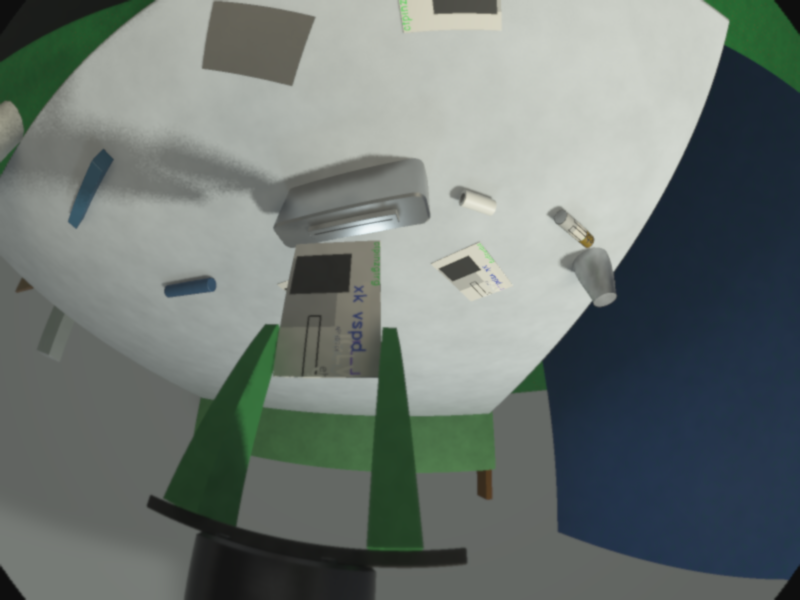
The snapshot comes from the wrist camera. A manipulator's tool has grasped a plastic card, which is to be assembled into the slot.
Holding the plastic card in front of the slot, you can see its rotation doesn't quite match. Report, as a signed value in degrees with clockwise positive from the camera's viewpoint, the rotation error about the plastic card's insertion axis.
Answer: +14 degrees

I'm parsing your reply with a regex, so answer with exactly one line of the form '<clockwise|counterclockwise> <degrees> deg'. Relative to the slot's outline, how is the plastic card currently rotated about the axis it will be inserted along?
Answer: clockwise 14 deg

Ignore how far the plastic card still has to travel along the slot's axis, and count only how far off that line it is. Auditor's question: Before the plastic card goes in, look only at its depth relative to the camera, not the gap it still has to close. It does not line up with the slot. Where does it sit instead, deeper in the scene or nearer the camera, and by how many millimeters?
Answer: Deeper in the scene, 3.9 mm

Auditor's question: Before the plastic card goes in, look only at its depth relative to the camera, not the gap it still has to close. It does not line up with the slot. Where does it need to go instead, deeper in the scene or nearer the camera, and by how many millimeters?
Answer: Nearer the camera, 3.9 mm

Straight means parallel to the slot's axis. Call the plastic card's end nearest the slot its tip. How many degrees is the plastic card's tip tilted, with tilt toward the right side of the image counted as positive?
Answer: -3°

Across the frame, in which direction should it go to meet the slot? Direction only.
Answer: right

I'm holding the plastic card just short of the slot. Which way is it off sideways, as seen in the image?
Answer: Left.
